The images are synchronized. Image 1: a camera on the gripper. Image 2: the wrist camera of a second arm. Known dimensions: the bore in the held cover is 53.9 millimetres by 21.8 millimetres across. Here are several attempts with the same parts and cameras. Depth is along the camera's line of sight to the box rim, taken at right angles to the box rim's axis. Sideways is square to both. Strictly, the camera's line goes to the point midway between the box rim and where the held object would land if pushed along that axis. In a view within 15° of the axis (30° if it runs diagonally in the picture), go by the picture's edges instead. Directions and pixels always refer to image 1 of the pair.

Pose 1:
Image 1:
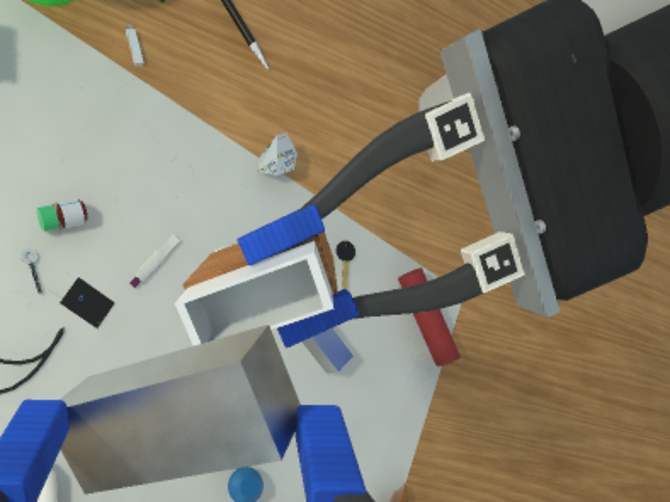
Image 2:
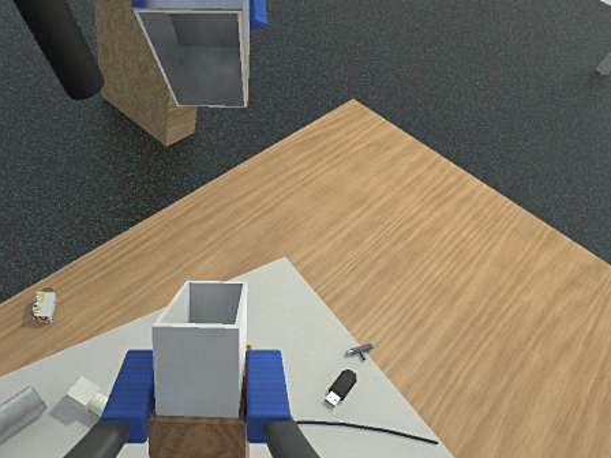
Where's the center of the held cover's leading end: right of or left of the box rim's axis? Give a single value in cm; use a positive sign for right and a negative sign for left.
-0.7
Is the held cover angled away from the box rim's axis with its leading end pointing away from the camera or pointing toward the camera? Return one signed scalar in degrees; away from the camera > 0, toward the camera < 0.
-8
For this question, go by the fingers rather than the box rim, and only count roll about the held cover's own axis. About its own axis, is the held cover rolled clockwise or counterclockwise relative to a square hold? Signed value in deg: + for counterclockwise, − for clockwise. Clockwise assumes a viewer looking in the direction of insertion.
25
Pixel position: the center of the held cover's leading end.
(190, 392)
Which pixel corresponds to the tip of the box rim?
(252, 305)

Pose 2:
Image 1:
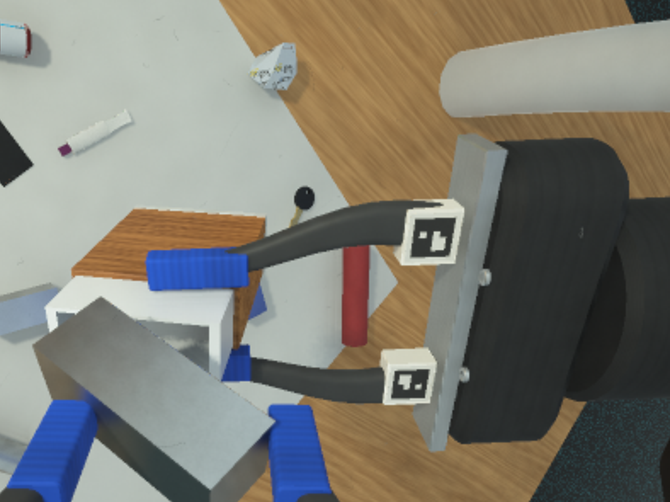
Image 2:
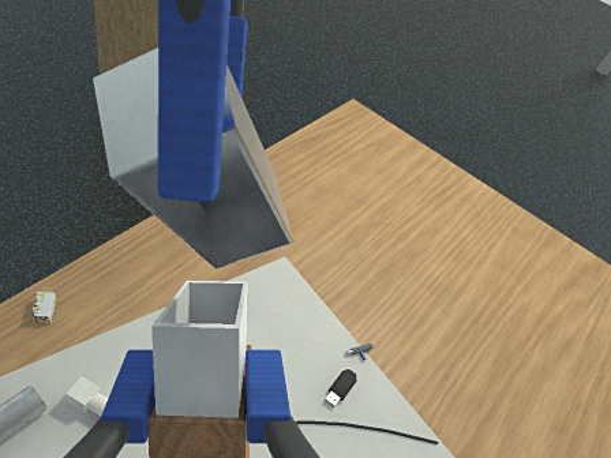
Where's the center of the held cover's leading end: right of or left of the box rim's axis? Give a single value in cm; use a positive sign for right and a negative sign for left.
1.7
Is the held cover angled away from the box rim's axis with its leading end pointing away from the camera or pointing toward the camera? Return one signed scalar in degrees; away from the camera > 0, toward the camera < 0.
-29
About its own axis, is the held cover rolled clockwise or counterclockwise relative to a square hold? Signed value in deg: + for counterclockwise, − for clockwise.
-2
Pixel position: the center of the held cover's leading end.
(183, 382)
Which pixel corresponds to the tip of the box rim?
(133, 346)

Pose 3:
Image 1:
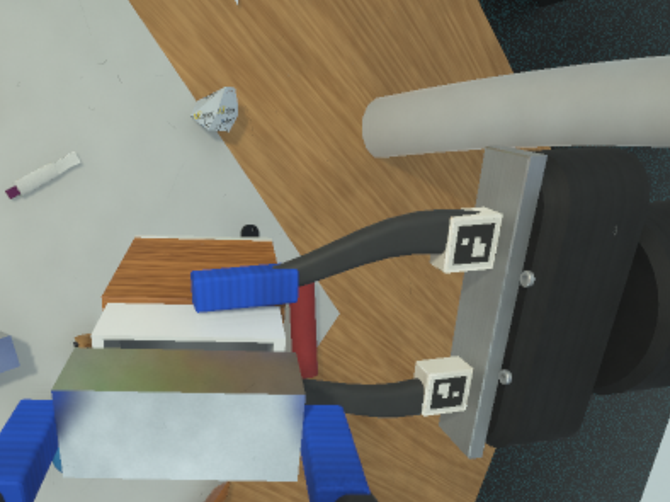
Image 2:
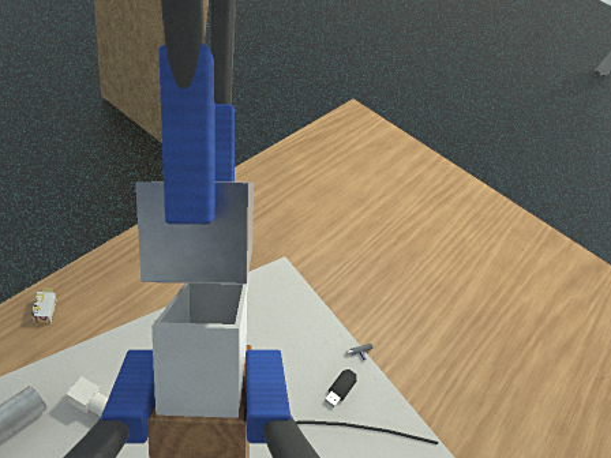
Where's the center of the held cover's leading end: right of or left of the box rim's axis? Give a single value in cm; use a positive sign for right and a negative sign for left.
0.0
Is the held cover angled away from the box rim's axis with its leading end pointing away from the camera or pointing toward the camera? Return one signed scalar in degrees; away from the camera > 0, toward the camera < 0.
0
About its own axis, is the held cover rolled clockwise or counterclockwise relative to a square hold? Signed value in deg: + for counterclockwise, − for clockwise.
0
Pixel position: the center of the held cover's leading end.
(186, 390)
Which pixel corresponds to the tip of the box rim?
(189, 370)
